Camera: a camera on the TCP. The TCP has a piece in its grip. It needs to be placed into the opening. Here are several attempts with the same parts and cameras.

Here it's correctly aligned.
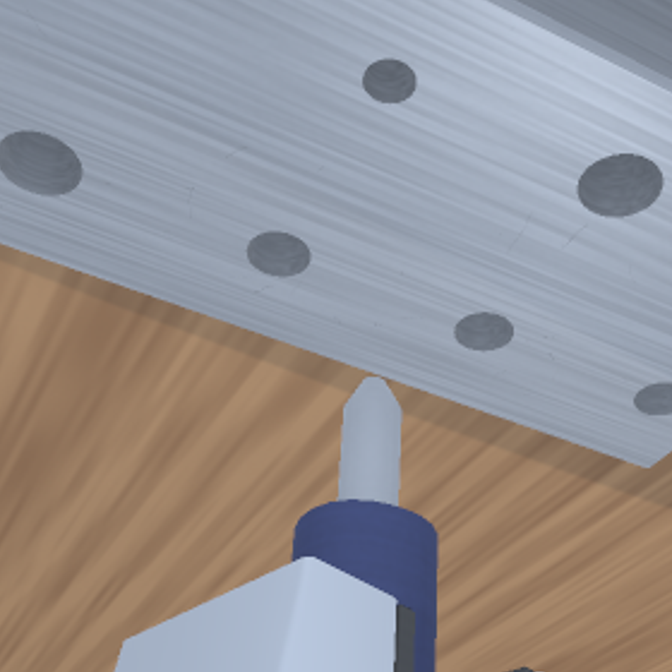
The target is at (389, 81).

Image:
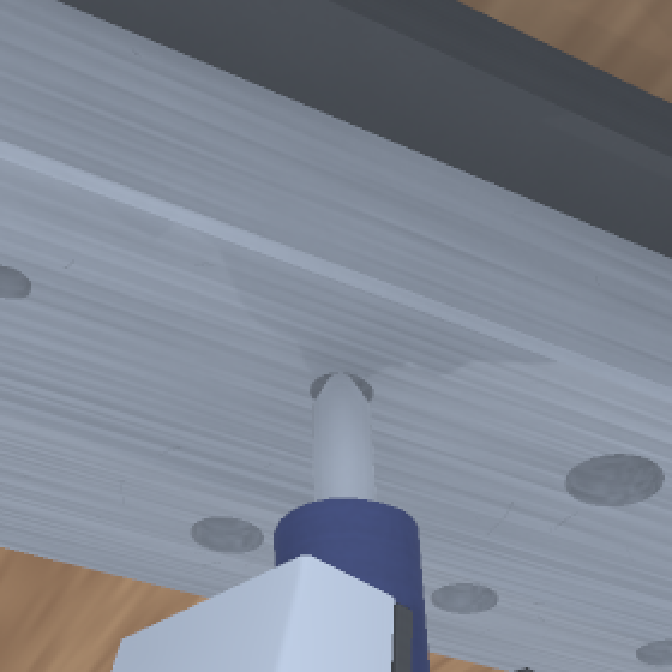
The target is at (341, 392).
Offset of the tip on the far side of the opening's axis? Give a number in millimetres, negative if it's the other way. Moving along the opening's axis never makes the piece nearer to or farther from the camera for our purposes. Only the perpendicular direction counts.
-2
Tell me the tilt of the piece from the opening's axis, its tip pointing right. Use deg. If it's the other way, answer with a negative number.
-5
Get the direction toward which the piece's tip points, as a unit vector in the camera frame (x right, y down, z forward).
[-0.06, -0.87, 0.50]
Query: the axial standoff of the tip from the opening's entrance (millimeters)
0 mm

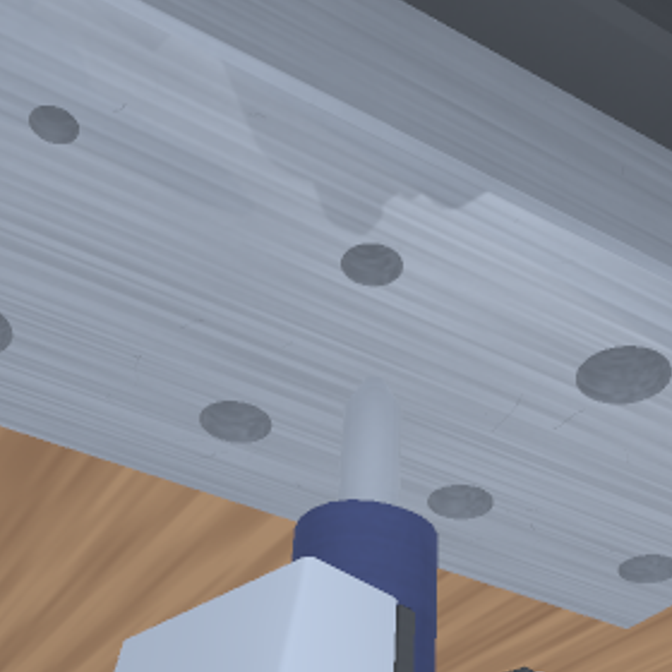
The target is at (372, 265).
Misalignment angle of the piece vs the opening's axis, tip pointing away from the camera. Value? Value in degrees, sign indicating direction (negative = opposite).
0
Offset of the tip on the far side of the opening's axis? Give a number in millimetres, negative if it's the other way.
3
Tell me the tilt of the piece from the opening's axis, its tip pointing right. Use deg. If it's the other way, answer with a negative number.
0
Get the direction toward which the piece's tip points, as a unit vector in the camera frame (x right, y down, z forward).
[0.04, -0.87, 0.50]
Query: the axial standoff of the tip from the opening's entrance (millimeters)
11 mm

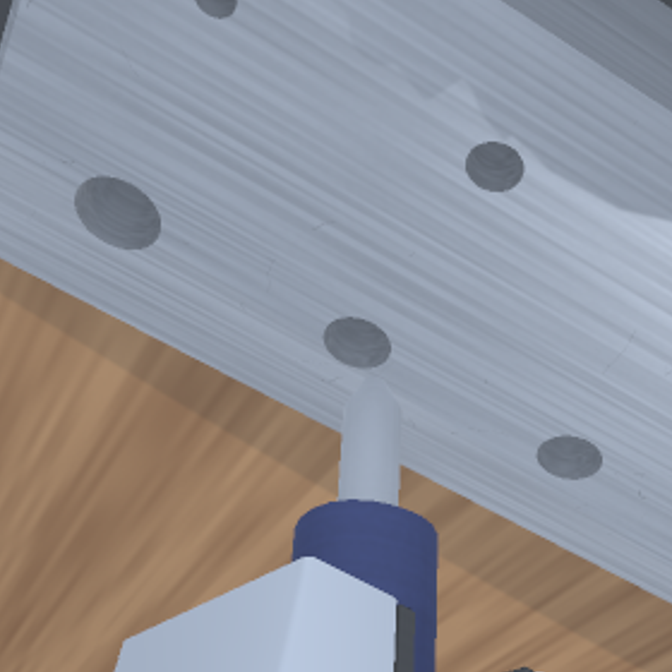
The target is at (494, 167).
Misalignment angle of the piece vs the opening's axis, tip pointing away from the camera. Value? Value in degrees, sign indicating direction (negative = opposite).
-5
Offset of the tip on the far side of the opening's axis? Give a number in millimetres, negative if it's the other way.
6
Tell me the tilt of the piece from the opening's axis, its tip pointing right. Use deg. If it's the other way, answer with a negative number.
-11
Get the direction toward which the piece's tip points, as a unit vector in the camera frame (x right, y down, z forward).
[0.04, -0.87, 0.50]
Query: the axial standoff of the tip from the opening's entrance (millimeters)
24 mm

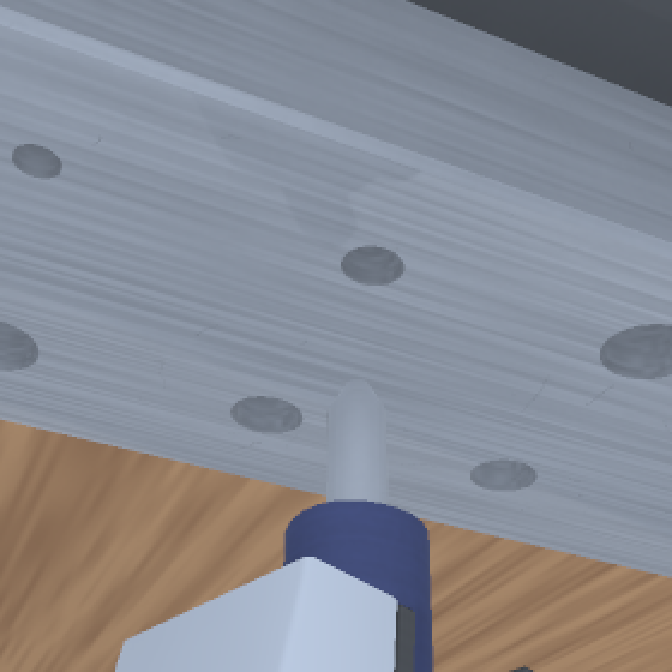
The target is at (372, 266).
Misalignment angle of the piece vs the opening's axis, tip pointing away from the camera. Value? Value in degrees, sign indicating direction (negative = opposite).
6
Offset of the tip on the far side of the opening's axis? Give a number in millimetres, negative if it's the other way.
3
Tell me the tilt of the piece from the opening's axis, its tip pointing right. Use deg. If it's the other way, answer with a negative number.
-3
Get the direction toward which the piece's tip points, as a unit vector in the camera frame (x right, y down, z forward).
[-0.01, -0.86, 0.51]
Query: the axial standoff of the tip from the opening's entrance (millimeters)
10 mm

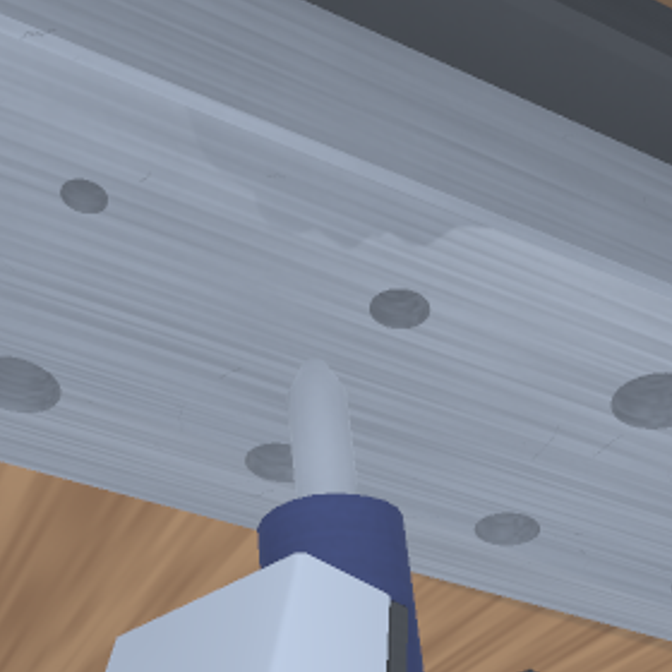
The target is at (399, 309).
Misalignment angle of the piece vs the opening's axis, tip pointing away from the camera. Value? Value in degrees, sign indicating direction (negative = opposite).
-4
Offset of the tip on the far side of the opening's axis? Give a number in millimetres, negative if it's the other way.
-3
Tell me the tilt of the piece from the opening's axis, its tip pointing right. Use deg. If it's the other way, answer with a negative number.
-9
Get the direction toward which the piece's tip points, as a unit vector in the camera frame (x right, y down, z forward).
[-0.12, -0.89, 0.43]
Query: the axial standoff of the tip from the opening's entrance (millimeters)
10 mm

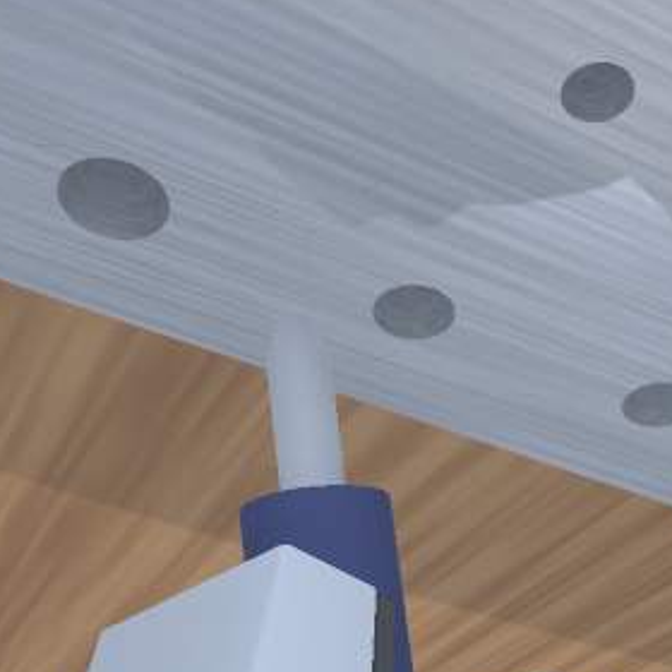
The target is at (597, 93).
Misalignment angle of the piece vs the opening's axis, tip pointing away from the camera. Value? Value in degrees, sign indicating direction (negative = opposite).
-17
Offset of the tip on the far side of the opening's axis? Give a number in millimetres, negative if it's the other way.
11
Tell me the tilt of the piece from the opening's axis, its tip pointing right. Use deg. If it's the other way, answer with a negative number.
-9
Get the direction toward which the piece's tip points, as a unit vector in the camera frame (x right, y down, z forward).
[-0.13, -0.97, 0.22]
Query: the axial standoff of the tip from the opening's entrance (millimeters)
13 mm

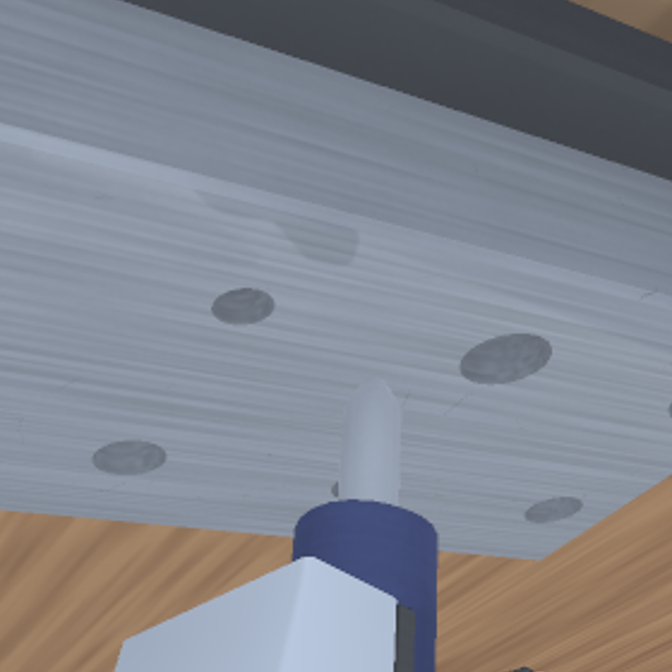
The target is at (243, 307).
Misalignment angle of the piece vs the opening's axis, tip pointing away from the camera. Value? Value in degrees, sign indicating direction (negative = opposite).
7
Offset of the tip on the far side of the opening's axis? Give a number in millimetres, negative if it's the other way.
1
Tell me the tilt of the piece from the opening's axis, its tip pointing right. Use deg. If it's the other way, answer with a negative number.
11
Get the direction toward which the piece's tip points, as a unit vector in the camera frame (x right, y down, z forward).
[0.04, -0.87, 0.50]
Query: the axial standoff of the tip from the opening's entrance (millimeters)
9 mm
